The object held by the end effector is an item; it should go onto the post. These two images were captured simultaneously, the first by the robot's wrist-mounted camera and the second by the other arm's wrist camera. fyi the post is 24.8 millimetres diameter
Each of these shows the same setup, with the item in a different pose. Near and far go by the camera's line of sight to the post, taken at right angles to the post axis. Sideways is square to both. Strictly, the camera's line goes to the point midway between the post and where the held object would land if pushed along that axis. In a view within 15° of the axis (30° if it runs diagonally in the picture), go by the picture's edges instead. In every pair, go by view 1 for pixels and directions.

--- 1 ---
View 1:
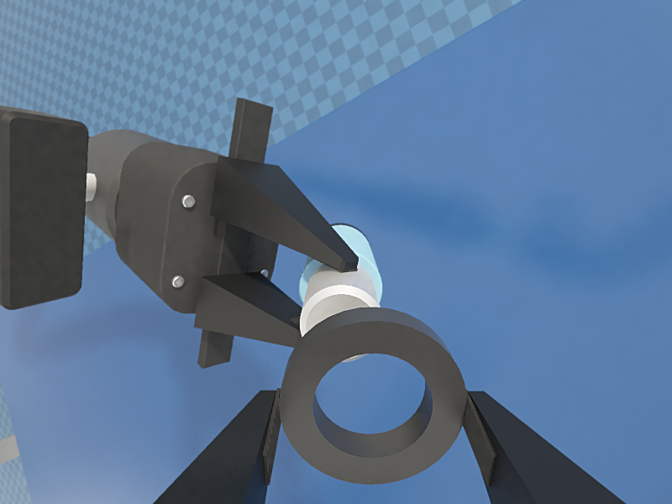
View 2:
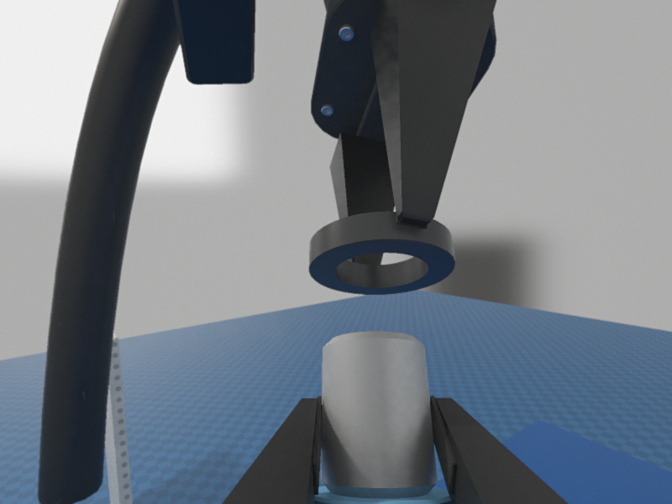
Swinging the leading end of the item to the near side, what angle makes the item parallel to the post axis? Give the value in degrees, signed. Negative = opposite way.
0

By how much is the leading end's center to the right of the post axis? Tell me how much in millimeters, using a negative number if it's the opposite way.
6

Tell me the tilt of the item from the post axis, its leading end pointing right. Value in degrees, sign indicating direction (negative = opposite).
0
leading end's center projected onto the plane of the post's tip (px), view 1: [364, 344]

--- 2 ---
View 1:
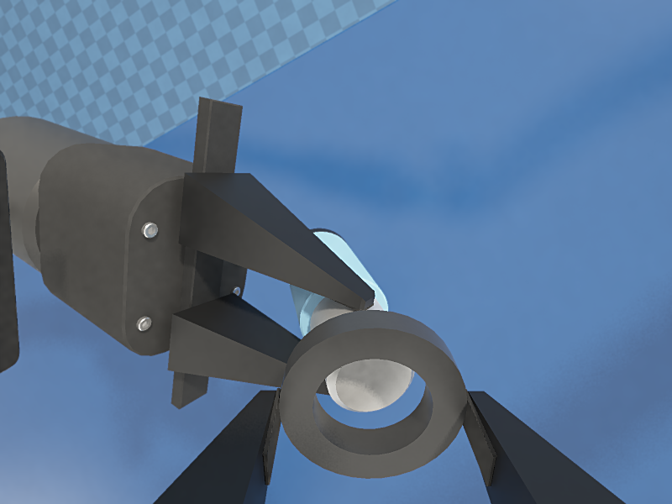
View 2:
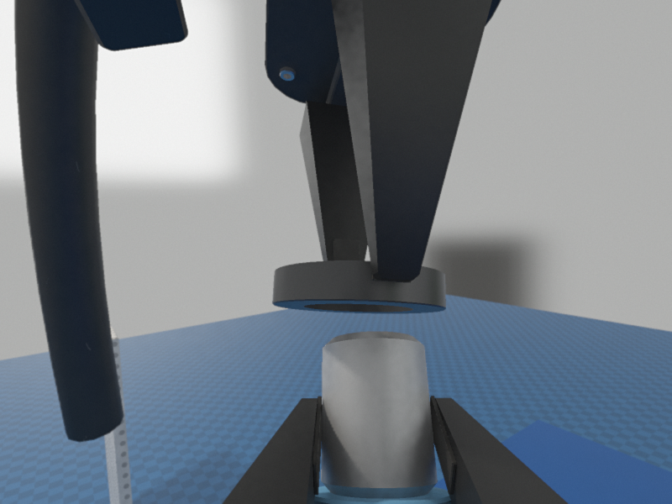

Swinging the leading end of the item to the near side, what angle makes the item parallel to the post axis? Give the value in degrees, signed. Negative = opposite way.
5

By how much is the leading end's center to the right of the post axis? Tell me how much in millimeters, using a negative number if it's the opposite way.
-2

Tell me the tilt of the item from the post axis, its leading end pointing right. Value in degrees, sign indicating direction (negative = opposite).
12
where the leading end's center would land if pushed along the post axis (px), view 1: [361, 367]

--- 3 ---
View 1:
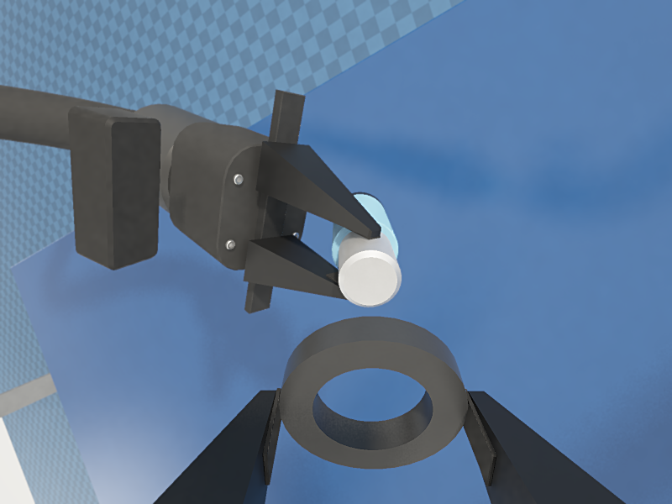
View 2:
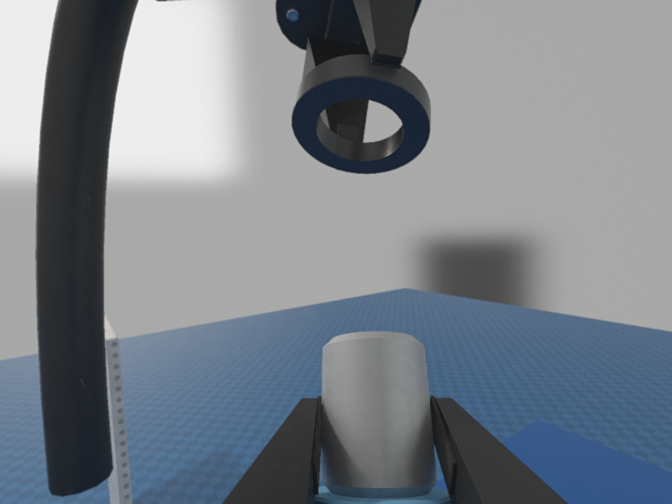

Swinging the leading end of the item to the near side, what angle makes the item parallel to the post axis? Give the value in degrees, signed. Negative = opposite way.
-7

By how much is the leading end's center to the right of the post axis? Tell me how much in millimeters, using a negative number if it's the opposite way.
-4

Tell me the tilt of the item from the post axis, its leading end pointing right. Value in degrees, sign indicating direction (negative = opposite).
3
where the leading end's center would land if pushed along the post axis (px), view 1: [358, 275]

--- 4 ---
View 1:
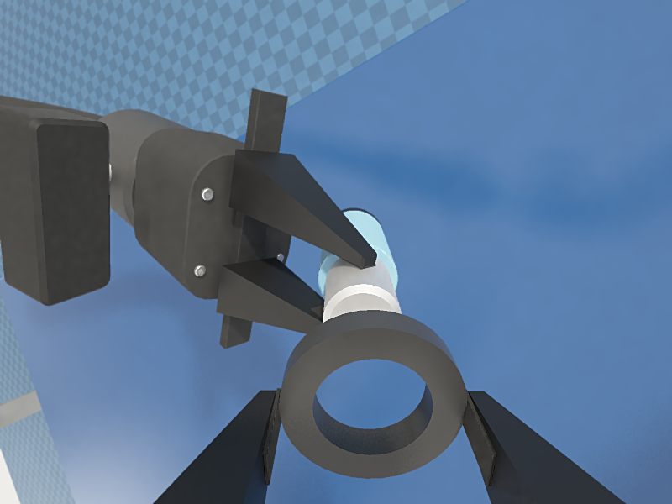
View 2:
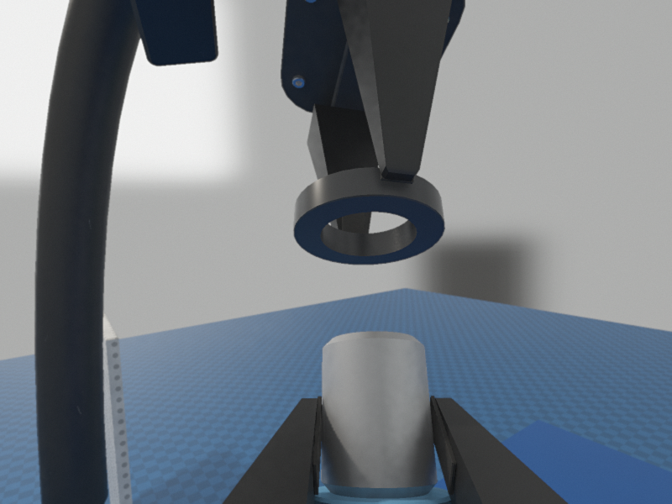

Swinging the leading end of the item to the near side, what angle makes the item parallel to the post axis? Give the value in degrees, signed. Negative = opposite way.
0

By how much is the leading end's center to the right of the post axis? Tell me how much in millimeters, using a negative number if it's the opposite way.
0

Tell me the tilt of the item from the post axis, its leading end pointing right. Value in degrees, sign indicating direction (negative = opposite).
0
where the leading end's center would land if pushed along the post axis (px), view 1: [362, 323]

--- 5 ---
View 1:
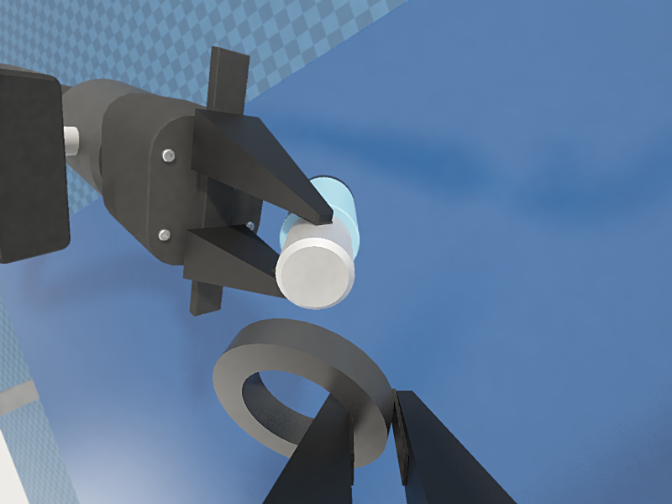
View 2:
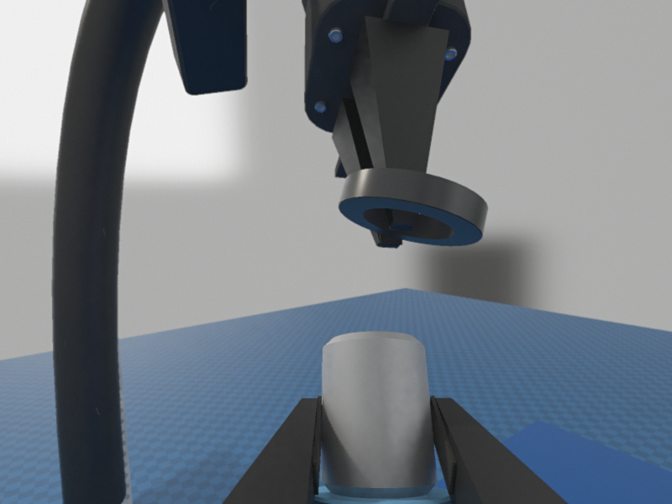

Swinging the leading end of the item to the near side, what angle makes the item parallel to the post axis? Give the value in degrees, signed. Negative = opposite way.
-14

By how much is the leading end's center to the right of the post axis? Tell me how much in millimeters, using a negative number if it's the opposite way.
2

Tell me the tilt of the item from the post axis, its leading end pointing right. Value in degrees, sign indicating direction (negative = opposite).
16
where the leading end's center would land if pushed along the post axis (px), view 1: [316, 311]
